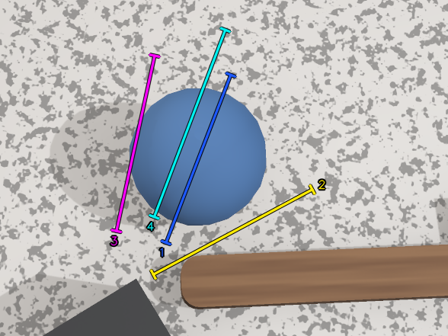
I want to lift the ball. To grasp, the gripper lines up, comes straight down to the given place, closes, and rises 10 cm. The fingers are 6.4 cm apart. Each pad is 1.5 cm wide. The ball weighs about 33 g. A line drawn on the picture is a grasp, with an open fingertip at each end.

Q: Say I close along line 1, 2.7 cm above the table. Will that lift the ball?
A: Yes
